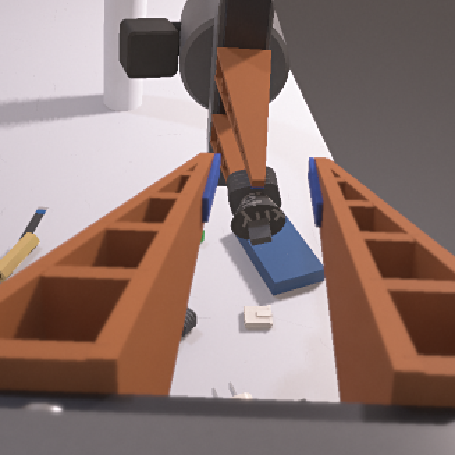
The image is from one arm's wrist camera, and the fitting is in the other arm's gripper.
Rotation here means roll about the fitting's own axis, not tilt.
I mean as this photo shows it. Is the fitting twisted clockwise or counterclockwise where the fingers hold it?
counterclockwise

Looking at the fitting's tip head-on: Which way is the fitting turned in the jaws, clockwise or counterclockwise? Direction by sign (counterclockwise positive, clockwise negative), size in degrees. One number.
17
